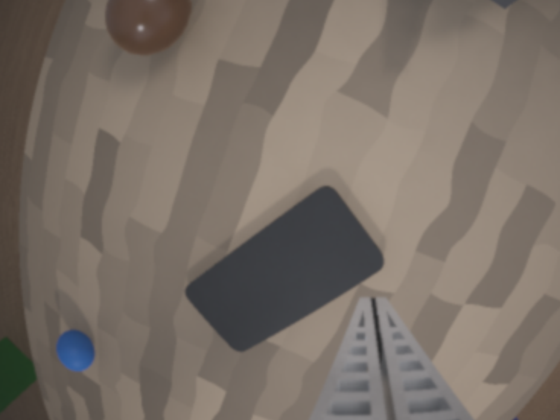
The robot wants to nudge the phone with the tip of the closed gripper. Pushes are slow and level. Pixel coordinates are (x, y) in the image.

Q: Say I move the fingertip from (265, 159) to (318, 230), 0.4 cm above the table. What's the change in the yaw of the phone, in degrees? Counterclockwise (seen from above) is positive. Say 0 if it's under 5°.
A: -18

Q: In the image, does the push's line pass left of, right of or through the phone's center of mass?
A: Right of it

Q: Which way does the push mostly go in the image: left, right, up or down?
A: down
